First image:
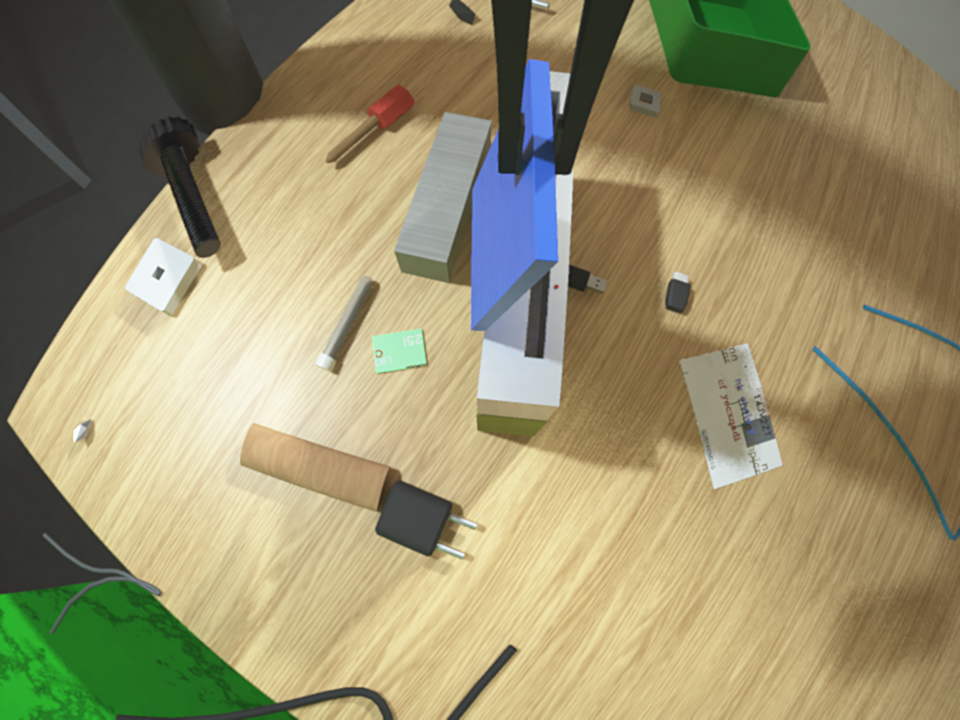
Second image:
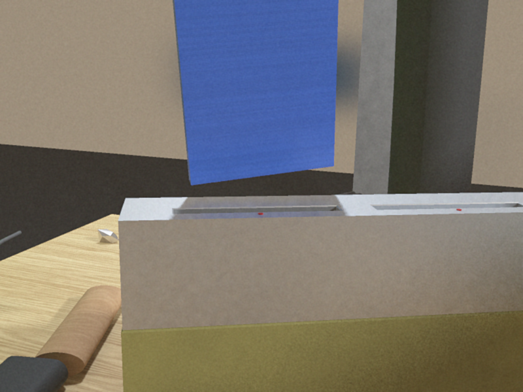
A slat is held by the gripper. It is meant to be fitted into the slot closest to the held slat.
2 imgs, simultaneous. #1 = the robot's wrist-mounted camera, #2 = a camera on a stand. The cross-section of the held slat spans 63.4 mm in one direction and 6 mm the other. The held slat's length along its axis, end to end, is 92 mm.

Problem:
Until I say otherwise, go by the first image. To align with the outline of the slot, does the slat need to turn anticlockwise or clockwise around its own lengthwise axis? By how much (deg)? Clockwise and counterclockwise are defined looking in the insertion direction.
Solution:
Clockwise, 6°

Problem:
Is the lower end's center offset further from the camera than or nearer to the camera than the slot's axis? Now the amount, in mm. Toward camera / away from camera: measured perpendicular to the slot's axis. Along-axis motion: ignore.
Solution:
Further, 5 mm

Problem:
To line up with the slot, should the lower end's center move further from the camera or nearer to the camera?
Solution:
Nearer

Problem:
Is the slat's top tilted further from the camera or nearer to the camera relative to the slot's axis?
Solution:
Nearer

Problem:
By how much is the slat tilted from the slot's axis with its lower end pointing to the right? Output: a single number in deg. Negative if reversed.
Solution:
-12

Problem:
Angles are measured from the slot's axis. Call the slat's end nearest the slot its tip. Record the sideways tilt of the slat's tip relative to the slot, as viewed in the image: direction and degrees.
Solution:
Left, 12°
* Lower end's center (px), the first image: [478, 257]
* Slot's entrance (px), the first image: [540, 284]
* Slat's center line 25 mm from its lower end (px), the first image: [491, 236]
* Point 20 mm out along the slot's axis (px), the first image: [545, 266]
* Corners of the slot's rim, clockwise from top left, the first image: [536, 218], [553, 220], [543, 358], [524, 356]
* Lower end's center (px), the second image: [262, 173]
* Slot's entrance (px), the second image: [257, 209]
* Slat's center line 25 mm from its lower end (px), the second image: [261, 117]
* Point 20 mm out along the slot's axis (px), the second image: [258, 158]
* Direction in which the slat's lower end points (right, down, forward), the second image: [0.03, 0.90, 0.43]
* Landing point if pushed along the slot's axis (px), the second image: [262, 193]
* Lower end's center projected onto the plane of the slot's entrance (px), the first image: [478, 265]
